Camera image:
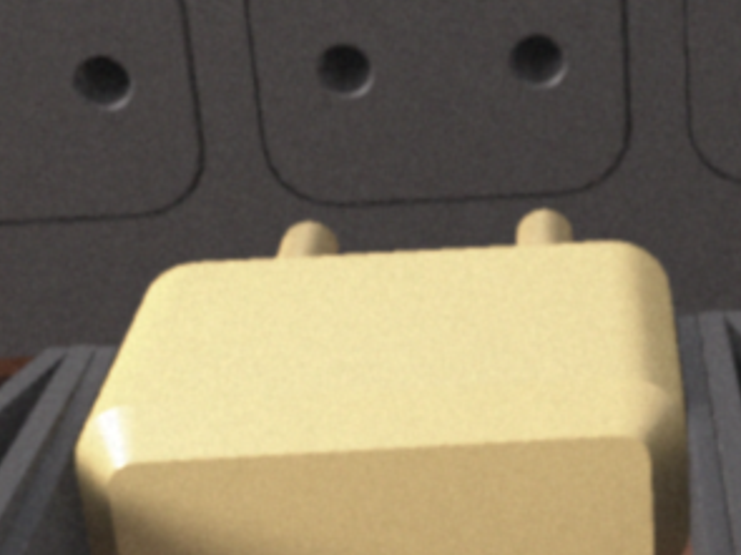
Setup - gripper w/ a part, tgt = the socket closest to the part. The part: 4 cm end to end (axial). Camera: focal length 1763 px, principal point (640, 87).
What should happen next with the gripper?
Shift the part 1.3 mm left and 2.5 mm to the near side. Then guide it straight in.

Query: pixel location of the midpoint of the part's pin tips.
(428, 238)

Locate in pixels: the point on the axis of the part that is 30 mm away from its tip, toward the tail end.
(398, 435)

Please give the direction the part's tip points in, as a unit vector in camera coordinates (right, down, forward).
[-0.05, -0.35, 0.93]

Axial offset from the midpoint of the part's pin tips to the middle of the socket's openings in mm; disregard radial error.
33.3 mm

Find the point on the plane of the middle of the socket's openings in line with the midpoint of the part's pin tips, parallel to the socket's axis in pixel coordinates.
(450, 91)
